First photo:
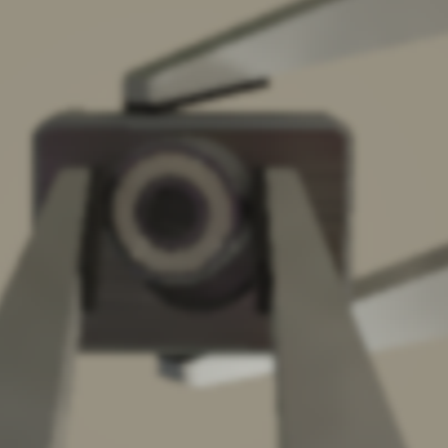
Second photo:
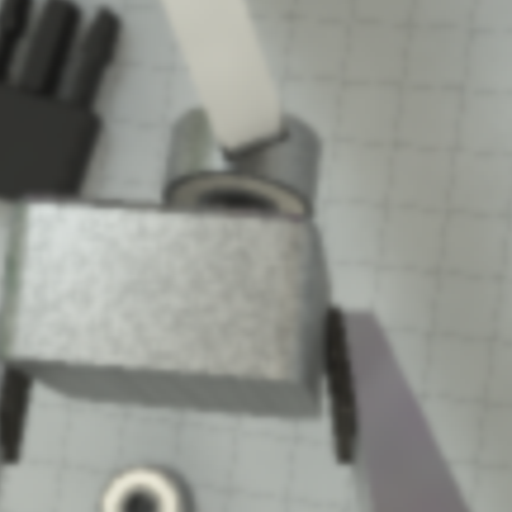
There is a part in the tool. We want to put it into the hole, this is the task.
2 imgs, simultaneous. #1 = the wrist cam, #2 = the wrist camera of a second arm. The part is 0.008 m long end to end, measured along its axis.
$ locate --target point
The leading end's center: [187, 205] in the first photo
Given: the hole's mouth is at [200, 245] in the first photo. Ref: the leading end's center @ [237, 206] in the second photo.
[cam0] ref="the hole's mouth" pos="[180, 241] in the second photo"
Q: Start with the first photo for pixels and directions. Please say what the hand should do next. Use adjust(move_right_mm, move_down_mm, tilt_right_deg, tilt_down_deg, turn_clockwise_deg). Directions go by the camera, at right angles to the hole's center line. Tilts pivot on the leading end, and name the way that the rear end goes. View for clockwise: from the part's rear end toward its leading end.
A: adjust(1.5, 5.6, 13, 0, 0)
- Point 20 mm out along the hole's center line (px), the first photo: [199, 273]
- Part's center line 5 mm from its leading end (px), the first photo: [177, 210]
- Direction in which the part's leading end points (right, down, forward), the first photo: [0.23, -0.15, 0.96]
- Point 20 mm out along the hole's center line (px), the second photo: [198, 60]
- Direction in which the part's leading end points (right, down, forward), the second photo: [-0.13, 0.94, -0.33]
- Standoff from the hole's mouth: 4.6 mm
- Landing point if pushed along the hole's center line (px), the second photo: [233, 248]
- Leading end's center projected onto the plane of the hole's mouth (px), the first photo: [188, 200]
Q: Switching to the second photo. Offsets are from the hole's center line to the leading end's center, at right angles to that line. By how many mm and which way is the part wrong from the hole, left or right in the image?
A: 5.7 mm right
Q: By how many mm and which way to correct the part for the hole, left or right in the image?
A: 5.7 mm left
